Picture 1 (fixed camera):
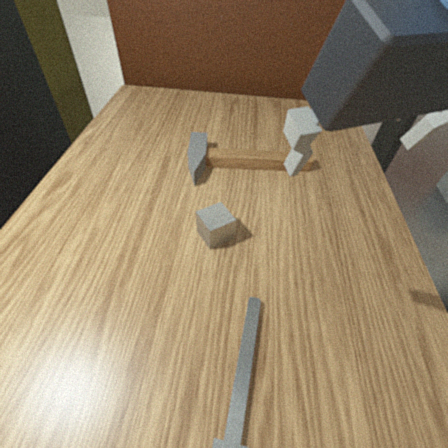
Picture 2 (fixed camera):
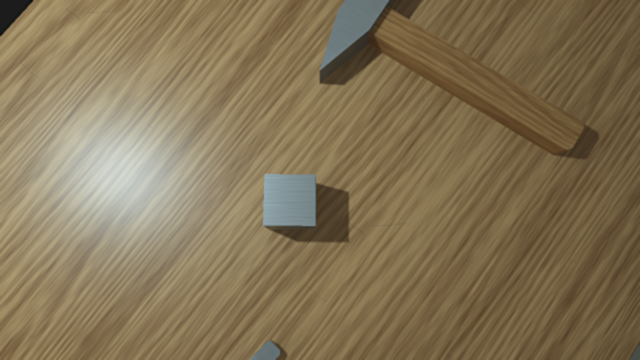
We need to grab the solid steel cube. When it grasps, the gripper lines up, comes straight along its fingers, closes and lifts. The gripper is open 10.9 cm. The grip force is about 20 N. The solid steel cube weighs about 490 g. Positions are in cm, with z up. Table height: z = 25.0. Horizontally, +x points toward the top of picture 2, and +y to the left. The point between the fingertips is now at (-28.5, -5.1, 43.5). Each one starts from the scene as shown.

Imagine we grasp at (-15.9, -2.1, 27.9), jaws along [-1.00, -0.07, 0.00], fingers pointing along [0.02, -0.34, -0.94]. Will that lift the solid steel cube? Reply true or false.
false

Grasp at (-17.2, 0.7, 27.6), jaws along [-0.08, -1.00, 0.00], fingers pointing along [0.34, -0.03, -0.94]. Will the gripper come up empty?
No

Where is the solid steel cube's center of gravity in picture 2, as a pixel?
(290, 202)
